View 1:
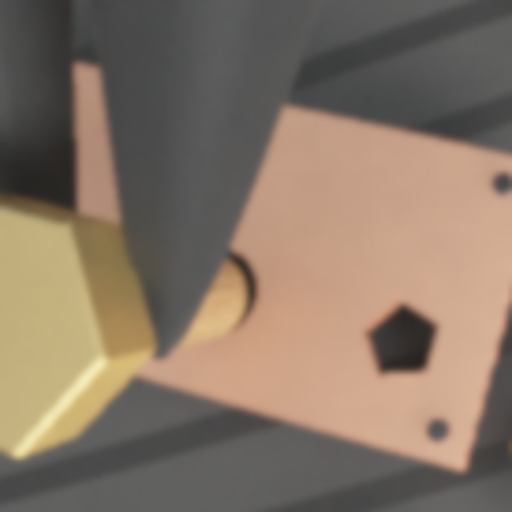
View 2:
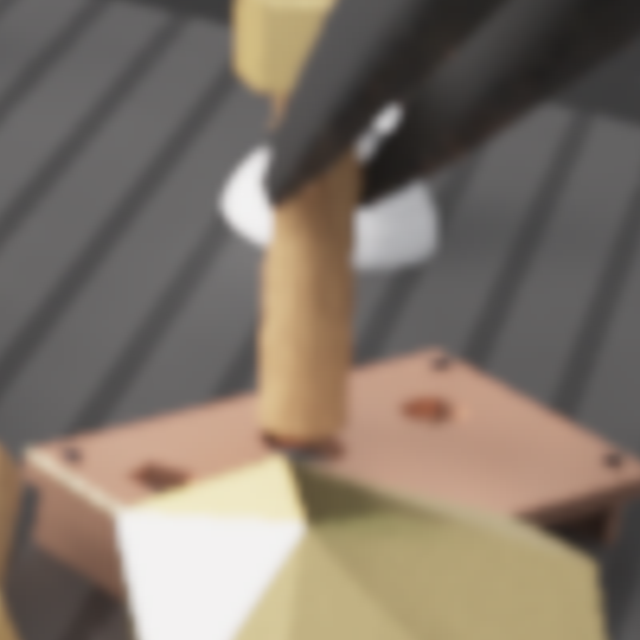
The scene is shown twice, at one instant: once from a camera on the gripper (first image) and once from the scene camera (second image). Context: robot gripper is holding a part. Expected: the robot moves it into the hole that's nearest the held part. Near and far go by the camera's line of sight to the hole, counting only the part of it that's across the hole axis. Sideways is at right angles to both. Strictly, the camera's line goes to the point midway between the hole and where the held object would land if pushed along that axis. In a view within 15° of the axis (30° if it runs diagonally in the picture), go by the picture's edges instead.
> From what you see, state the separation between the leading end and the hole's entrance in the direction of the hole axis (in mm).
3.6 mm

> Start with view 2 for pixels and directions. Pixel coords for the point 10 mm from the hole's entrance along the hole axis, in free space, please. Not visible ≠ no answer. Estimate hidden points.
(313, 393)

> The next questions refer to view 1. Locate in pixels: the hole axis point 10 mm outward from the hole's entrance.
(196, 282)

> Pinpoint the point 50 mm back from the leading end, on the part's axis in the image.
(88, 309)

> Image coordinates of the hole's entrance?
(214, 290)

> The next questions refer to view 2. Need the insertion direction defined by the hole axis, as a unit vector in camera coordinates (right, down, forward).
[-0.14, 0.92, 0.37]

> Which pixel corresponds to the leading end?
(303, 421)

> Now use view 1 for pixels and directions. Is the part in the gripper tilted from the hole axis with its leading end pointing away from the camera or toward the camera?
Away

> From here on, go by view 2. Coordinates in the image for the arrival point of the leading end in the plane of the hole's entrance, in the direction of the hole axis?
(299, 440)

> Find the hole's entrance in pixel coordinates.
(303, 444)

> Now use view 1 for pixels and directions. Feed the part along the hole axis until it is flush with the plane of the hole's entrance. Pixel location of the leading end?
(209, 297)

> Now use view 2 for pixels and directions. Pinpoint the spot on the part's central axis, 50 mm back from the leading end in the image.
(317, 152)

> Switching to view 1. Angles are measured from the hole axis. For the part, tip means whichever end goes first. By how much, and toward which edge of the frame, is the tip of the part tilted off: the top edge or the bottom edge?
8° toward the top edge

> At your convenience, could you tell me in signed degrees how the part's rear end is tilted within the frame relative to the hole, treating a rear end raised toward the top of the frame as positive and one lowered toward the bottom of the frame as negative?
-8°

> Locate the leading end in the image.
(202, 294)
